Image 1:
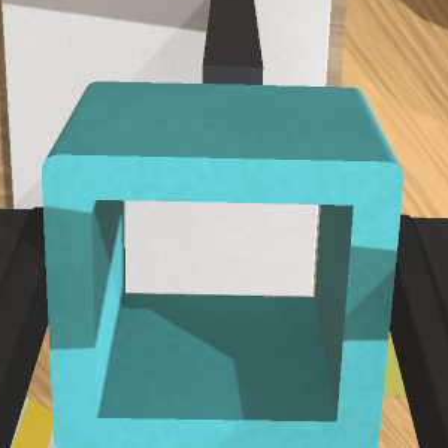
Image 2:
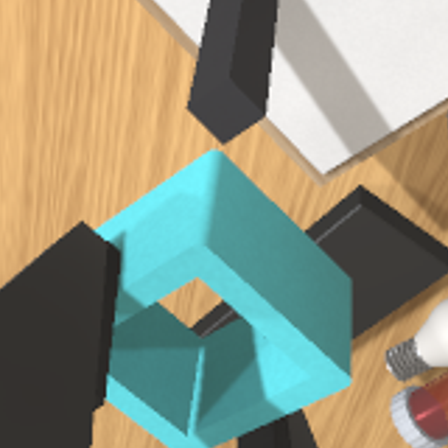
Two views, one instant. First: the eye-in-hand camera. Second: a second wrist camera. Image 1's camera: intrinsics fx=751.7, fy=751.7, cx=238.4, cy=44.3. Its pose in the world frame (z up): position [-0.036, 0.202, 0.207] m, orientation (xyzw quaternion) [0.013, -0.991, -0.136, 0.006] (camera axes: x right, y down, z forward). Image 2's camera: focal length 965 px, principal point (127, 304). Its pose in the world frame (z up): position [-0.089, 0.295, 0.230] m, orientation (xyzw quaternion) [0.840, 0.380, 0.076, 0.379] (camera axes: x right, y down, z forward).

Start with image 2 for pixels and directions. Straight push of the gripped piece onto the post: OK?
Yes. It's lined up and straight, so push it straight on.
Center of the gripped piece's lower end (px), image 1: (222, 209)
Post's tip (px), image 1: (232, 95)
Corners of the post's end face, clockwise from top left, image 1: (202, 65), (263, 67), (261, 124), (201, 122)
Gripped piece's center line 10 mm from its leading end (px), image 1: (221, 269)
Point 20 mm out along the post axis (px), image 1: (232, 156)
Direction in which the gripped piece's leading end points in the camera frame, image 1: [-0.01, -0.27, 0.96]
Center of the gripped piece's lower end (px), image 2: (207, 265)
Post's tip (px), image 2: (226, 112)
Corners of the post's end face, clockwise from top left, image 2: (186, 109), (229, 77), (266, 116), (223, 145)
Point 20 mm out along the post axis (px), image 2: (212, 198)
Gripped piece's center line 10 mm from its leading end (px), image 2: (198, 323)
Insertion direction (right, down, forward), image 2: [0.16, -0.70, 0.70]
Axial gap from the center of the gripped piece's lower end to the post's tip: 32 mm
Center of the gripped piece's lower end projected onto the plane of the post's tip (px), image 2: (230, 116)
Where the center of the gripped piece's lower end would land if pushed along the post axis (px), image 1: (225, 95)
